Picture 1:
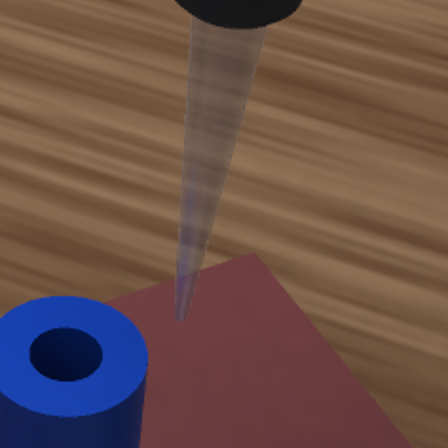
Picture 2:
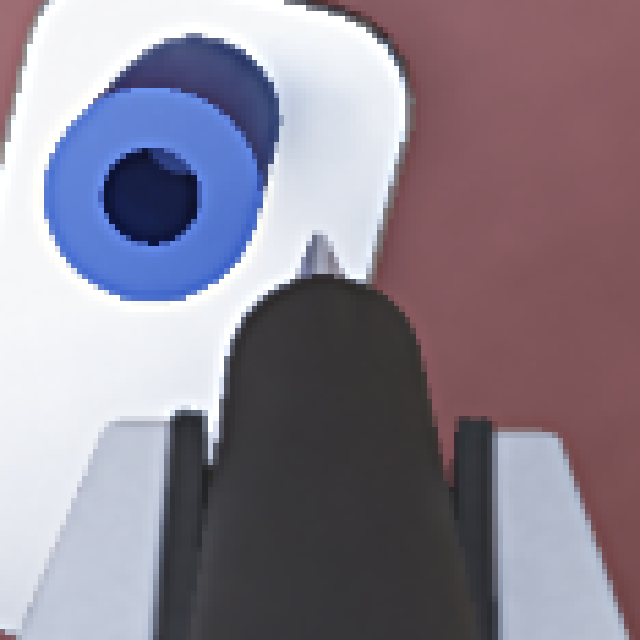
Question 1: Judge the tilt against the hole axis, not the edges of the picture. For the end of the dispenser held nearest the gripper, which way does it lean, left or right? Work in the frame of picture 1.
right
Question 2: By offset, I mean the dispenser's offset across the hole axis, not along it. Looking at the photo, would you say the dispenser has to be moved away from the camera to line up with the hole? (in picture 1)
No
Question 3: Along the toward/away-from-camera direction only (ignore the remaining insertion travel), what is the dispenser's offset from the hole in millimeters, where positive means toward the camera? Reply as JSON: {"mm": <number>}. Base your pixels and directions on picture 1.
{"mm": -6.4}
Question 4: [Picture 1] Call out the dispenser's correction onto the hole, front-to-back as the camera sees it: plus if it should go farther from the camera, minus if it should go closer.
-6.4 mm
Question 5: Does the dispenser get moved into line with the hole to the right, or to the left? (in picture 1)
left
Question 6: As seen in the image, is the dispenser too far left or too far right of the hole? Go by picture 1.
Too far right
